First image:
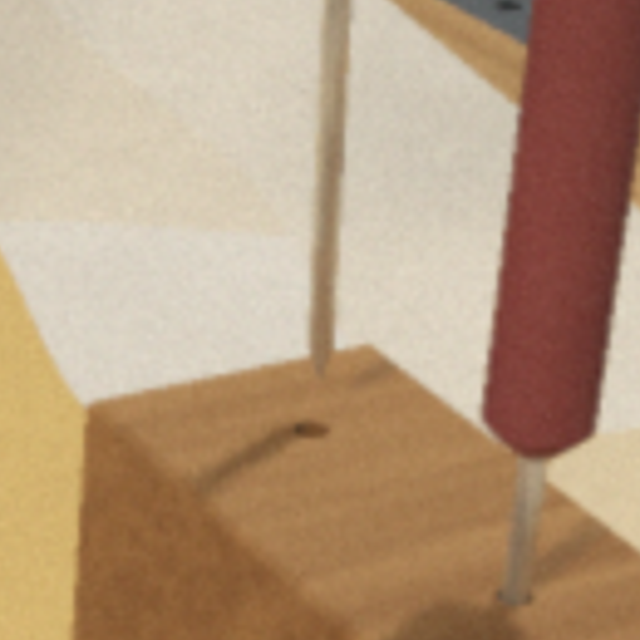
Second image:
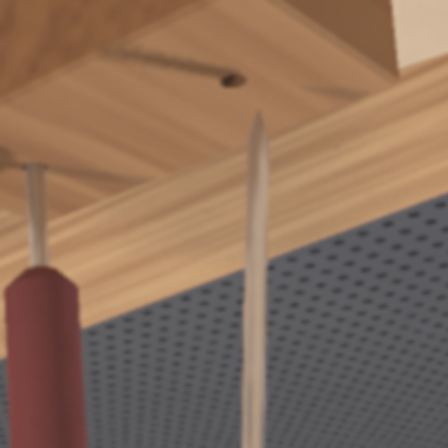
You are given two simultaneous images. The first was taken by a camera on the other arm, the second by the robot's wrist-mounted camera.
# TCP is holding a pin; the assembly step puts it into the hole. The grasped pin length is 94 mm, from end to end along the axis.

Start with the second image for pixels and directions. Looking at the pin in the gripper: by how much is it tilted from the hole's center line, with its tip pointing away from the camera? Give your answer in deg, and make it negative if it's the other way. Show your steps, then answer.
Tip at (258, 111)
20 mm back along its center line: (255, 338)
If it were straight, that would be at (277, 341)
The difference has a component of 3.6 px toward the camera
At about 3.67 px/mm, that's 3.6 / 3.67 = 1.0 mm
Its tail end leans asin(1.0 / 20) = 3° that way, so its tip points away from the camera
Answer: +3

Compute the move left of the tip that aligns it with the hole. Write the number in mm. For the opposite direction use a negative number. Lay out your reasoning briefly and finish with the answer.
Tip at (258, 111), hole at (233, 81)
Gap along the axis ≈ 2.8 mm
Pushed straight in, it lands at (256, 80)
Its miss has a component of 22.9 px right
Scale that way ≈ 12.03 px/mm
Offset = 22.9 / 12.03 = 1.9 mm
Answer: +1.9

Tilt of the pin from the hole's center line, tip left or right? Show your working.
Tip at (258, 111)
20 mm back along its center line: (255, 338)
If it were straight, that would be at (277, 341)
The difference has a component of 21.8 px left
At about 12.52 px/mm, that's 21.8 / 12.52 = 1.7 mm
Its tail end leans asin(1.7 / 20) = 5° that way, so its tip points right
Answer: right
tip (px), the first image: (319, 379)
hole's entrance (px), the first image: (311, 430)
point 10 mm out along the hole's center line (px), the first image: (325, 292)
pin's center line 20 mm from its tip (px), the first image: (332, 105)
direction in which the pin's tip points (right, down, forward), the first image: [-0.04, 0.82, 0.58]
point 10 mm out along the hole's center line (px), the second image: (241, 193)
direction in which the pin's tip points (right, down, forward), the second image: [0.03, -0.97, 0.22]
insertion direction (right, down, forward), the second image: [-0.06, -0.98, 0.19]
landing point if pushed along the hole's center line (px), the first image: (315, 416)
